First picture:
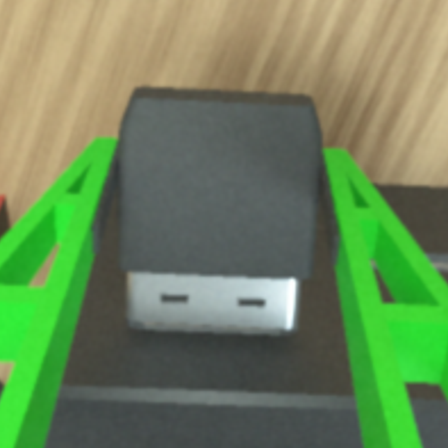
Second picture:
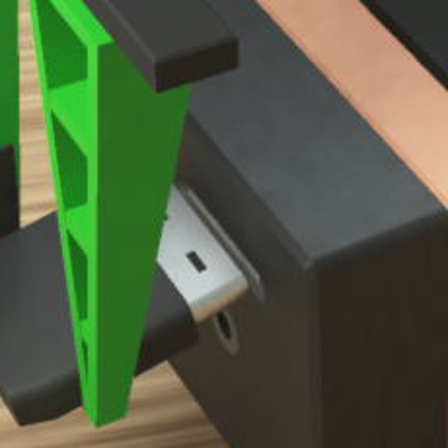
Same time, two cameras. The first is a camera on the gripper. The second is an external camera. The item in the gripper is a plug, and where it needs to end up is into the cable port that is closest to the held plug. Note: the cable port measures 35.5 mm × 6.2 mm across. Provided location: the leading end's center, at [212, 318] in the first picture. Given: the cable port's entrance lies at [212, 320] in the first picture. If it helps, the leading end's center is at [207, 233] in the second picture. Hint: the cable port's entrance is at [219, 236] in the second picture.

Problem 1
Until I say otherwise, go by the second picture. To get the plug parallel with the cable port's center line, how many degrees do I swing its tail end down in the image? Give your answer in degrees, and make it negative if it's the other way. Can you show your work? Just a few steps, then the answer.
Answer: Leading end at [207, 233]
30 mm back along its center line: [59, 309]
If it were straight, that would be at [55, 289]
The difference has a component of 20.6 px down in the image
At about 5.65 px/mm, that's 20.6 / 5.65 = 3.6 mm
Its tail end leans asin(3.6 / 30) = 7° that way, so its leading end points up in the image
Final answer: -7

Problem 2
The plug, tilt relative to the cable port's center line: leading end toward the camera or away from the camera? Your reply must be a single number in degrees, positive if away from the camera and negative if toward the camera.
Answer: -7

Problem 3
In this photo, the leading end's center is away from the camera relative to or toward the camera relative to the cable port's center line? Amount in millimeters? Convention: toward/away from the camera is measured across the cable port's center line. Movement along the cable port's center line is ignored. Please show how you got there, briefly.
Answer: The second picture: leading end at [207, 233], cable port at [219, 236]
The first picture: leading end at [212, 318], cable port at [212, 320]
Let g be the gap along the axis, d the offset away from the second picture's camera, and s the offset downward in the second picture
s ≈ -1.4 mm
In the second picture it looks 1.8 mm out along the axis: 0.95 g + 0.31 d = 1.8
In the first picture it looks -0.1 mm across the axis (right is positive): 0.71 d - 0.7 s = -0.1
Solving: g = 2.4 mm, d = -1.5 mm
Final answer: 1.5 mm toward

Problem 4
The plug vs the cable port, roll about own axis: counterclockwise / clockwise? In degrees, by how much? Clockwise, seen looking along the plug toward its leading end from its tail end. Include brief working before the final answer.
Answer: Across its leading end, its midline runs from [165, 179] to [251, 289]
Matched to the cable port, that would run from [165, 180] to [251, 289]
So it's rolled about 1° clockwise
Final answer: 1° clockwise

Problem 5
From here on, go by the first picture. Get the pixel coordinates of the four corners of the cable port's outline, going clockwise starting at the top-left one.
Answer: [129, 306], [295, 313], [298, 335], [125, 328]

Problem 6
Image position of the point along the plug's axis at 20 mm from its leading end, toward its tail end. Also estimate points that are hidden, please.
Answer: [216, 225]

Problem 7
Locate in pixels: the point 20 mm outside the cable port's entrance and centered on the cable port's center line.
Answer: [216, 238]

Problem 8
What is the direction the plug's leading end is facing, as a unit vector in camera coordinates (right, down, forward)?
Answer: [-0.05, 0.98, 0.18]

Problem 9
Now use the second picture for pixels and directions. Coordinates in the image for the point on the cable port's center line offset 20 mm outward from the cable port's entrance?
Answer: [119, 273]

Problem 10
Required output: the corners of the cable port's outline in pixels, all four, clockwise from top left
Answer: [175, 169], [263, 280], [264, 306], [177, 195]

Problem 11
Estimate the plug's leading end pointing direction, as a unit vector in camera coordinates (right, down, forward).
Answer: [0.86, -0.44, 0.28]

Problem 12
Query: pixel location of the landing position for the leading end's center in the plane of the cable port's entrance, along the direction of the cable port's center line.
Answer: [219, 228]

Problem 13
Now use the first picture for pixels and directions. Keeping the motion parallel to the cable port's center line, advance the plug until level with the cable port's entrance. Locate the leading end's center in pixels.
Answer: [211, 327]
